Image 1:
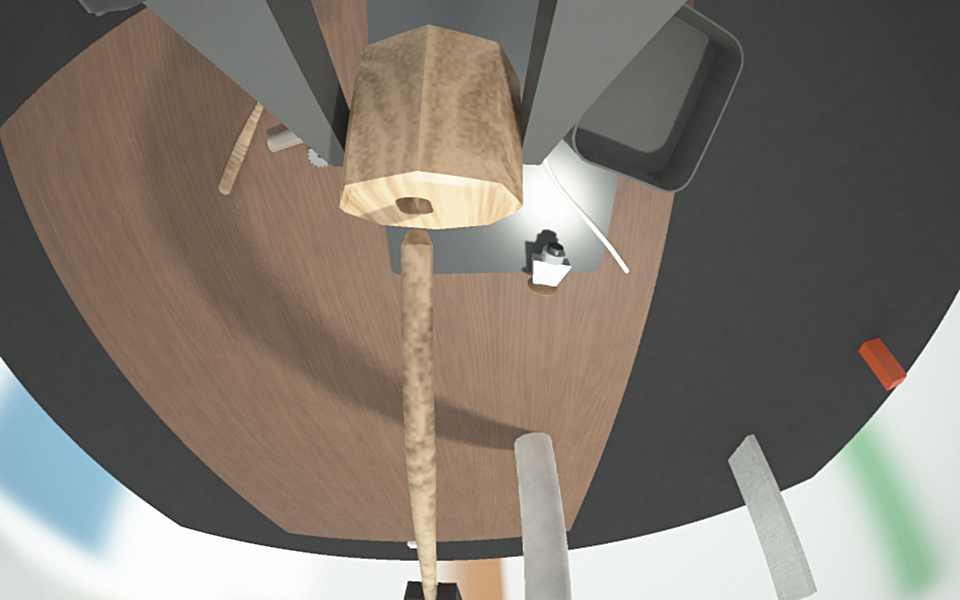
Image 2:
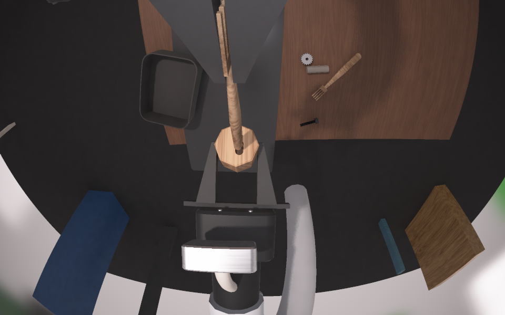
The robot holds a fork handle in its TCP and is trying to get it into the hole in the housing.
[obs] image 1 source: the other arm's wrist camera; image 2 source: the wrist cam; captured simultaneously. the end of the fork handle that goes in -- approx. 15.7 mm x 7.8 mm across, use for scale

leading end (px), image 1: (417, 232)
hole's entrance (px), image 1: (414, 206)
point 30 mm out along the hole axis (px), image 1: (411, 325)
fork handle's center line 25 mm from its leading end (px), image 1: (417, 330)
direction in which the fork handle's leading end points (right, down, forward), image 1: [0.00, -1.00, -0.04]
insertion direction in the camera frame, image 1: [0.01, -1.00, 0.04]
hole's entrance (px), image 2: (239, 147)
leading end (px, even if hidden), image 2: (238, 144)
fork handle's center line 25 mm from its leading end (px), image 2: (237, 135)
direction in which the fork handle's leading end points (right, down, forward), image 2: [-0.02, 0.29, 0.96]
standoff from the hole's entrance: 6.3 mm
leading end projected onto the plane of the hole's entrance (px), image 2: (238, 146)
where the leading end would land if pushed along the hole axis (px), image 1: (418, 208)

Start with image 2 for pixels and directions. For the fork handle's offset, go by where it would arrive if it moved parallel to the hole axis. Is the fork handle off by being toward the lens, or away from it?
Away from the lens, 1.8 mm.

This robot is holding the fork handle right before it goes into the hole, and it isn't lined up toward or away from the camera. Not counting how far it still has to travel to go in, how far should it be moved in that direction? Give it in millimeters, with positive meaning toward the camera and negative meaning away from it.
+1.8 mm

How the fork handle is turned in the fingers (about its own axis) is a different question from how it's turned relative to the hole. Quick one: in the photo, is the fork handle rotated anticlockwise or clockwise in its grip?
It's rotated clockwise in its grip.

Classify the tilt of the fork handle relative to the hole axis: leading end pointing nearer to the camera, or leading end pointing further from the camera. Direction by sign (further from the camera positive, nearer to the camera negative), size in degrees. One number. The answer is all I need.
-4

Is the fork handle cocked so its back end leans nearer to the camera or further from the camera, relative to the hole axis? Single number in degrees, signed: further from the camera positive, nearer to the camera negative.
4

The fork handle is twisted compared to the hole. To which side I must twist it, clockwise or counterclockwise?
Counterclockwise

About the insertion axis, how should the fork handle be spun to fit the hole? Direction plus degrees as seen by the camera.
CCW 6°

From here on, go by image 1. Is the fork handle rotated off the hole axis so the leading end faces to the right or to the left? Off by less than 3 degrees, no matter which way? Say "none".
none
